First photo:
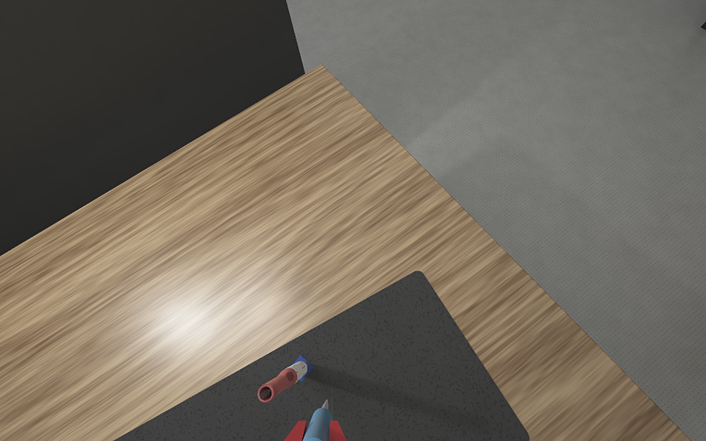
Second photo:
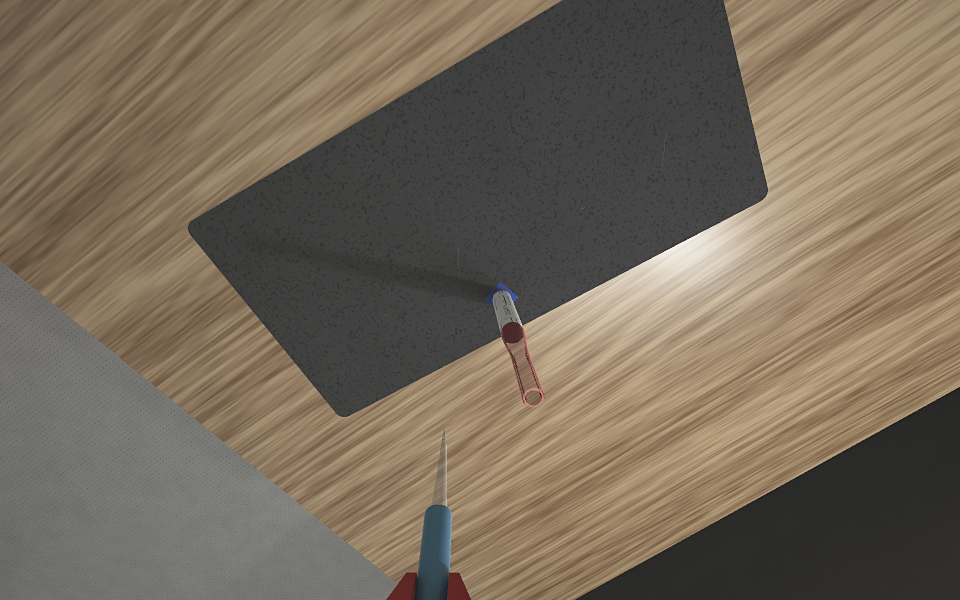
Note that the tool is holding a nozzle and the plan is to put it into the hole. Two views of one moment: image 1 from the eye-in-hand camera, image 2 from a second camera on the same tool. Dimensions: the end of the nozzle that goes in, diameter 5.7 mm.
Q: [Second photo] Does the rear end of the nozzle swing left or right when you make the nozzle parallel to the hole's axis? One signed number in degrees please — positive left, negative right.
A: -1
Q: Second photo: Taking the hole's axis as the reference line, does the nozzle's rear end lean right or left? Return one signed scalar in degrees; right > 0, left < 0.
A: -1
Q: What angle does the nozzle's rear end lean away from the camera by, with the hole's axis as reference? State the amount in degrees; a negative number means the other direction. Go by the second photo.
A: +1
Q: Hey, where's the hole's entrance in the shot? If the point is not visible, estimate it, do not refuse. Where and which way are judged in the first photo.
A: (265, 393)
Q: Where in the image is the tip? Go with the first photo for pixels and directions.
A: (327, 400)
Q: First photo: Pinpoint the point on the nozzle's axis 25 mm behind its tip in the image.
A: (324, 409)
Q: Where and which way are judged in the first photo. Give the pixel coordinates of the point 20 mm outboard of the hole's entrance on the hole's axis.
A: (257, 399)
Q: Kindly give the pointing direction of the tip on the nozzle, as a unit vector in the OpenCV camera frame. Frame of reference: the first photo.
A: [0.00, 0.33, 0.94]
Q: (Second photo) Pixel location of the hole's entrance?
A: (533, 397)
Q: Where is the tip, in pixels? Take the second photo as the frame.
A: (444, 431)
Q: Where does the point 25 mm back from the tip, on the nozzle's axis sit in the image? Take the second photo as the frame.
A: (441, 470)
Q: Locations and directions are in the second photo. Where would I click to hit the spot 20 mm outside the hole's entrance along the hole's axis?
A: (540, 420)
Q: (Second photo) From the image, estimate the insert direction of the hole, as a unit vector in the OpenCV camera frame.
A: [-0.02, -0.31, 0.95]
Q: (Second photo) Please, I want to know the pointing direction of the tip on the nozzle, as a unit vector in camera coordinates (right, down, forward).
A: [0.00, -0.33, 0.94]
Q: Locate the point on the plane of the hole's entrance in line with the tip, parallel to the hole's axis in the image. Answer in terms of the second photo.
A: (446, 399)
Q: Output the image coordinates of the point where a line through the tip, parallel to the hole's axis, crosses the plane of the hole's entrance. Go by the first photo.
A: (329, 392)
